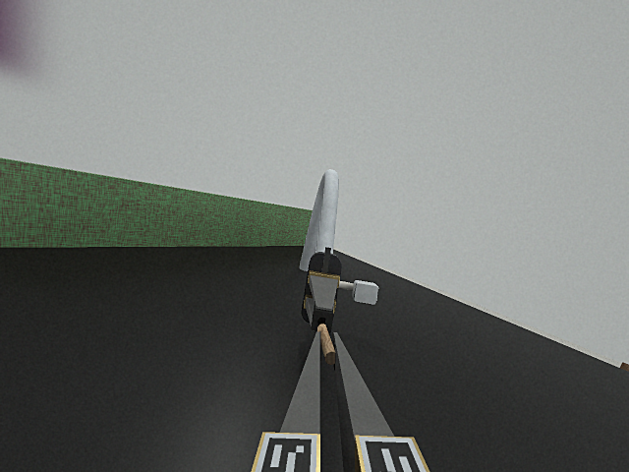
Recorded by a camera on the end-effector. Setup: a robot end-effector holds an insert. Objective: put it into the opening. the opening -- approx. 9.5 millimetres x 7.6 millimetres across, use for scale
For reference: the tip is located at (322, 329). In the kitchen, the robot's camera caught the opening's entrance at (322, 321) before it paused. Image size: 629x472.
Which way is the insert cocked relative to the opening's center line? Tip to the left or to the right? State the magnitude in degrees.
Left, 8°
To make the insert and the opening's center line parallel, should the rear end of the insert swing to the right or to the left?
Left
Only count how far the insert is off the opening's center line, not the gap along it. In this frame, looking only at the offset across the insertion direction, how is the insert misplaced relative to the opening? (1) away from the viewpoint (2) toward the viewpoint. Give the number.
2
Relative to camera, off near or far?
Near
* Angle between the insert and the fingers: 8°
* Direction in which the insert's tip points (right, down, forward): [-0.11, -0.03, 0.99]
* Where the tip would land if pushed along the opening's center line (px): (322, 316)
